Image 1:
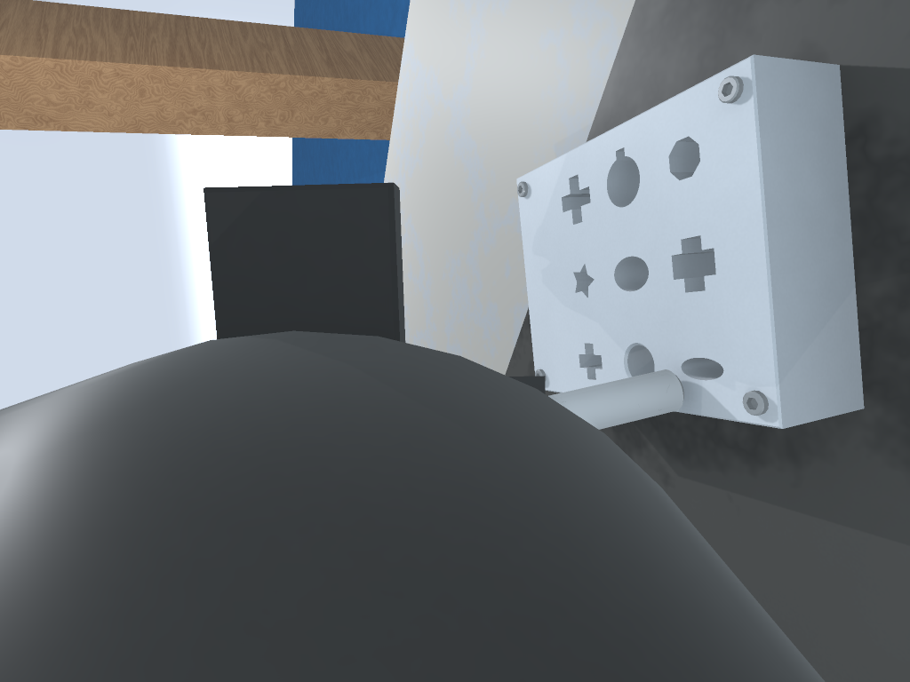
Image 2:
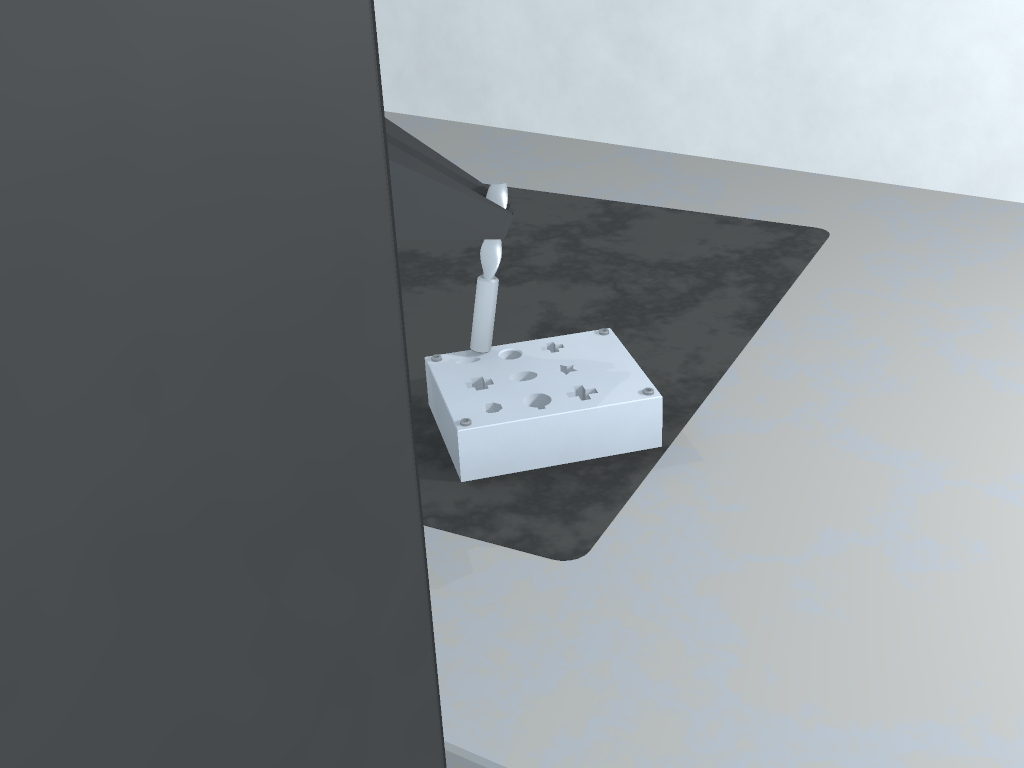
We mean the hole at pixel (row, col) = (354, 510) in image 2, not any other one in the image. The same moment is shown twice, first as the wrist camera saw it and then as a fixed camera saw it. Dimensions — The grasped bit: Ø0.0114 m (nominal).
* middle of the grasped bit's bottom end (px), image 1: (673, 389)
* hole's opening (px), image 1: (638, 364)
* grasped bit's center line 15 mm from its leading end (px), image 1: (624, 400)
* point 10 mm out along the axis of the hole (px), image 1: (611, 369)
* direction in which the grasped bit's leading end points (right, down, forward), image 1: [0.96, -0.19, 0.21]
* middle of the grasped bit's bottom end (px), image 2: (480, 350)
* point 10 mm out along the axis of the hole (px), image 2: (509, 337)
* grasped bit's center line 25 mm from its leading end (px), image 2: (485, 306)
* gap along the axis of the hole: 1.9 mm
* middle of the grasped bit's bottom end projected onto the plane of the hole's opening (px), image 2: (480, 353)
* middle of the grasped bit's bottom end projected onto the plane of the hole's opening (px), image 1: (679, 388)
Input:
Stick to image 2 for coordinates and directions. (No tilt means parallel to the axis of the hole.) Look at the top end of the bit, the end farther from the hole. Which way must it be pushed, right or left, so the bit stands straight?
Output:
Left
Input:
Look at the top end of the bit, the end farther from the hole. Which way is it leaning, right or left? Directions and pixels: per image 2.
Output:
Right
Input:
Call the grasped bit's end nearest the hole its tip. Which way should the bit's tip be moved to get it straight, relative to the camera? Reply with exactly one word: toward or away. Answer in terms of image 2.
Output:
away
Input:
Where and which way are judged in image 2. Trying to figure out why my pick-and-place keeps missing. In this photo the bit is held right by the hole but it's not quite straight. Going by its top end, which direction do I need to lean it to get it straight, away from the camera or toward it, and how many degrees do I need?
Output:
Toward the camera, 6.8°
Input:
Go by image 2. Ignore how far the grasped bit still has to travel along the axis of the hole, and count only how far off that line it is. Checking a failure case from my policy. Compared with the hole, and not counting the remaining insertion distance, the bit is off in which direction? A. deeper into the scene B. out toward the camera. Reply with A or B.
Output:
A
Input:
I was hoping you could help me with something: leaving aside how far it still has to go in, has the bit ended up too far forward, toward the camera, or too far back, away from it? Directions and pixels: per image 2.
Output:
back
